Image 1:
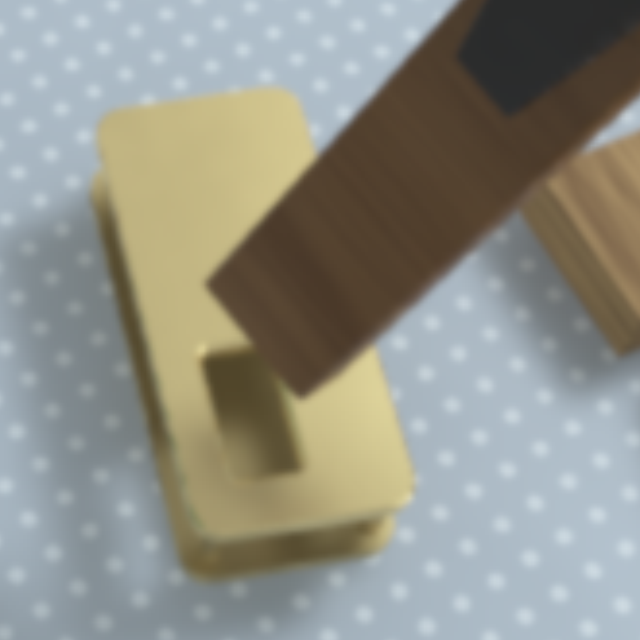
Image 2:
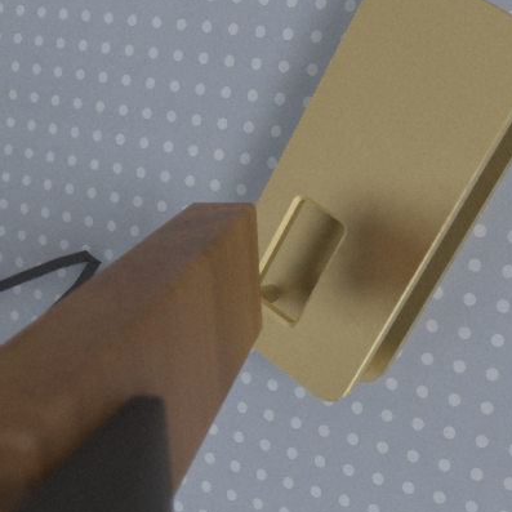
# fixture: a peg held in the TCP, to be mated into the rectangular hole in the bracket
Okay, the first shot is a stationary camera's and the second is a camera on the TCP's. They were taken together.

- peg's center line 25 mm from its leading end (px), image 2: (193, 309)
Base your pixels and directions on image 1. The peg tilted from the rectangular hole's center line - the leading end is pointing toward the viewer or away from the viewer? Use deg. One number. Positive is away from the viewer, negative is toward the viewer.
-12
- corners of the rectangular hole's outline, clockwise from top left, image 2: (299, 195), (345, 227), (290, 326), (247, 294)
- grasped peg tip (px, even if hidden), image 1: (270, 330)
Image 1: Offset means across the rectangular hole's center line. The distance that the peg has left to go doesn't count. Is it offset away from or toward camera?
Away
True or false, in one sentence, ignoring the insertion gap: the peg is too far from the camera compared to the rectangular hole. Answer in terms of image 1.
True, it is too far from the camera.
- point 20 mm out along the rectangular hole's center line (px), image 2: (248, 268)
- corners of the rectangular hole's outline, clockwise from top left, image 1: (199, 350), (268, 339), (305, 468), (233, 479)
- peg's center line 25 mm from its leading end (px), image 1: (346, 253)
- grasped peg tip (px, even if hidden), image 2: (227, 268)
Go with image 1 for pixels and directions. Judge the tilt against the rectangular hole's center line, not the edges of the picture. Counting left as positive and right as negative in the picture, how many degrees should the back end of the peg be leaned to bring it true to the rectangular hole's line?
20°
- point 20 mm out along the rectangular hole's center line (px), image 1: (265, 358)
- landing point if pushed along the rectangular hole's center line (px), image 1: (249, 403)
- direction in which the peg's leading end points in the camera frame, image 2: [0.01, -0.25, 0.97]
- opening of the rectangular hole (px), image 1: (251, 408)
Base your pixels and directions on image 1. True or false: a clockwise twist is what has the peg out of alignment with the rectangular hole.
False
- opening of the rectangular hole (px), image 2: (295, 261)
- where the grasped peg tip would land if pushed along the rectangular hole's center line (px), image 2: (296, 258)
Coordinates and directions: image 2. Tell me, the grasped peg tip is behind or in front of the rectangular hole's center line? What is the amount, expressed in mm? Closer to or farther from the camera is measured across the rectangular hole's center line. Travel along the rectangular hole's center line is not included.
1 mm in front
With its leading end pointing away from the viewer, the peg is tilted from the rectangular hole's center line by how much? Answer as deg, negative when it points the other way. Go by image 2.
+19
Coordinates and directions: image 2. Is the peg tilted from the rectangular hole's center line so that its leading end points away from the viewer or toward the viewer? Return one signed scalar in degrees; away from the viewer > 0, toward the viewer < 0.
+19
